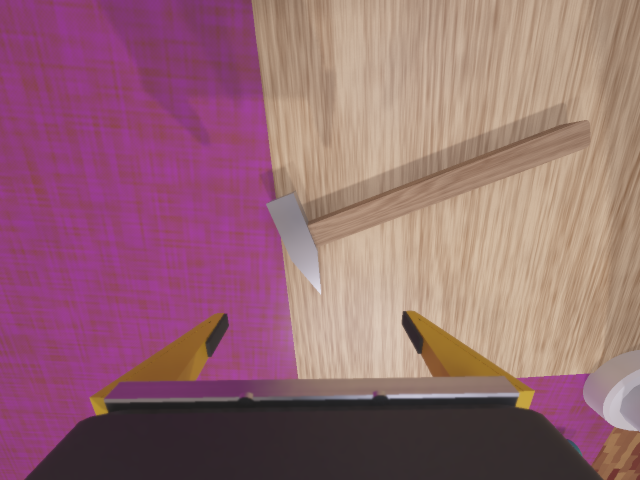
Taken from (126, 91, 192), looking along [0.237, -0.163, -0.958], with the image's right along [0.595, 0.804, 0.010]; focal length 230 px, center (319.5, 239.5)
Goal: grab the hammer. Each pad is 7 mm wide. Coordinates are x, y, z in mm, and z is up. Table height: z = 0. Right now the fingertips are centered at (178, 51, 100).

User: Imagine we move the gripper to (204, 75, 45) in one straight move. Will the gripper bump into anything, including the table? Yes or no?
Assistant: No

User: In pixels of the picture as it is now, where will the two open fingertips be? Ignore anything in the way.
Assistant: (307, 278) and (422, 277)
